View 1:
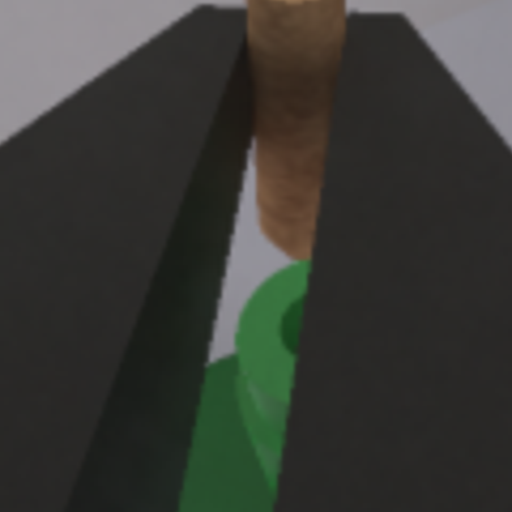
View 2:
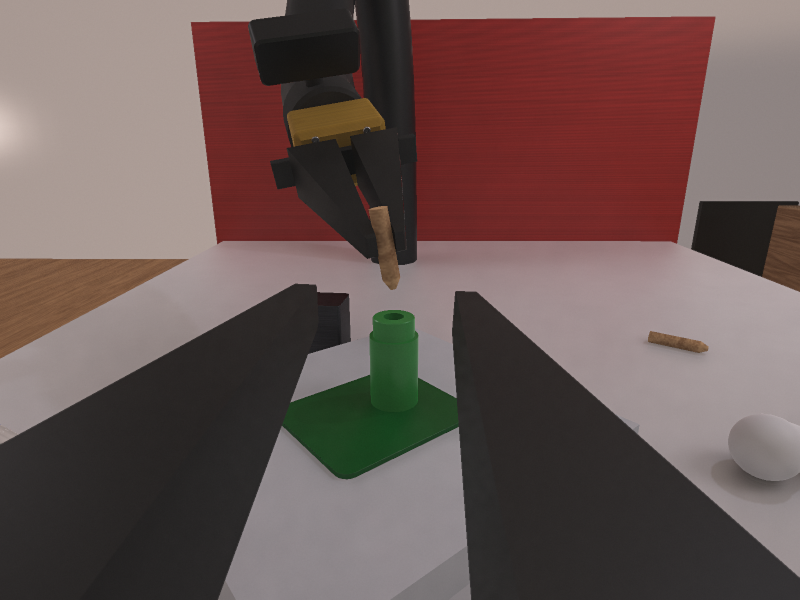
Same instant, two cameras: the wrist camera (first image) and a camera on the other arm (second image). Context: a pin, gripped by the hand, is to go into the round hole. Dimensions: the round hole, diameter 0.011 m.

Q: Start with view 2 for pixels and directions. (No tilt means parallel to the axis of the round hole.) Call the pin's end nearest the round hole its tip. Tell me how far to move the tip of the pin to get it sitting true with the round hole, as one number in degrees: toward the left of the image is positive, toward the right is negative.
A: 10°
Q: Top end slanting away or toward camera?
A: toward
